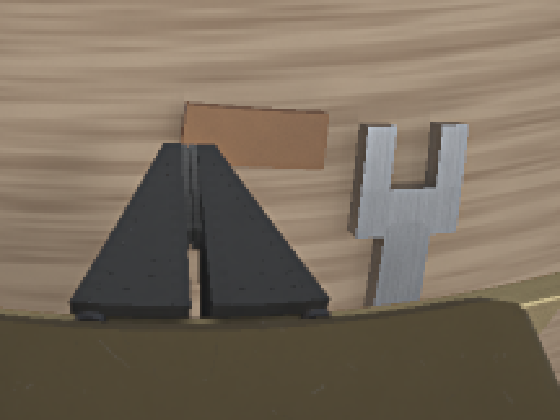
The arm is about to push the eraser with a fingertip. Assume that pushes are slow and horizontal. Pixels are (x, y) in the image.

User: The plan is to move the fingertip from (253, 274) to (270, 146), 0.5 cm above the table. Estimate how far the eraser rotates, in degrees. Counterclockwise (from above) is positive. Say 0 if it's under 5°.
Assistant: 12
